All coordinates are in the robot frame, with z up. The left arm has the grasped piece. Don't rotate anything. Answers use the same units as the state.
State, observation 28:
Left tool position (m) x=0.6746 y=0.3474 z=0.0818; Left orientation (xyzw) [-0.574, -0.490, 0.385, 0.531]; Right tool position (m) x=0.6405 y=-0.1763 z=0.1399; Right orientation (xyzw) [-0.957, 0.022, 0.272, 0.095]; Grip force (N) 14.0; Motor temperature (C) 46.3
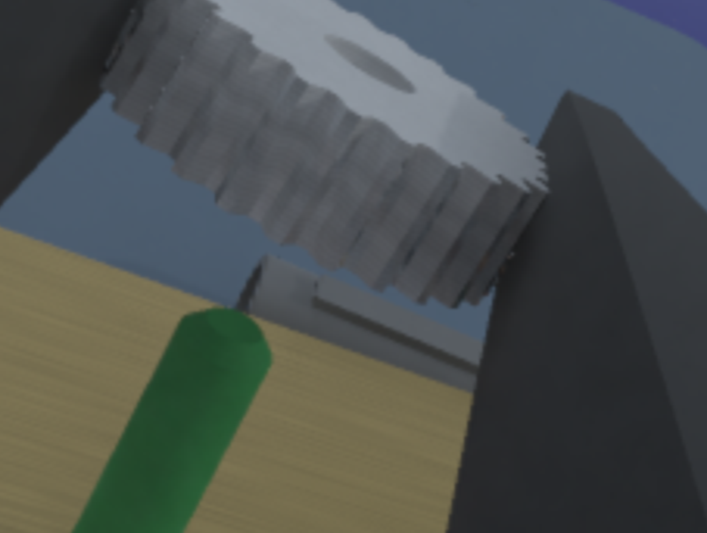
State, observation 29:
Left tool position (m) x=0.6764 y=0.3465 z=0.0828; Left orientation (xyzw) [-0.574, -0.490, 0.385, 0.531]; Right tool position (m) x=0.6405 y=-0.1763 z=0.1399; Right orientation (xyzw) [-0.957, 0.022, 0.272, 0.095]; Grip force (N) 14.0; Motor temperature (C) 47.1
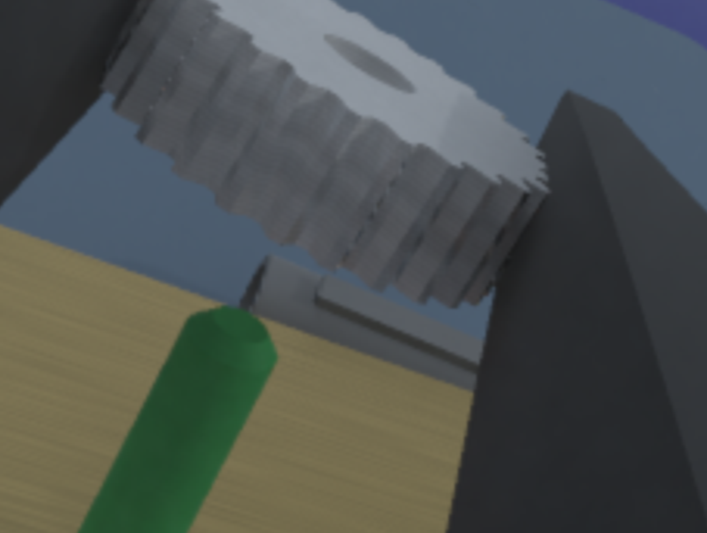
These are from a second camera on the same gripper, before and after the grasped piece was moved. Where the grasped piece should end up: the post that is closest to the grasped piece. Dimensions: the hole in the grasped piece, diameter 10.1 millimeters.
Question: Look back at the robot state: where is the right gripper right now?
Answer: x=0.6405 y=-0.1763 z=0.1399
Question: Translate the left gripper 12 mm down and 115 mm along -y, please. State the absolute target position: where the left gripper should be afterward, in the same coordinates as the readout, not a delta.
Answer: x=0.6764 y=0.2315 z=0.0708
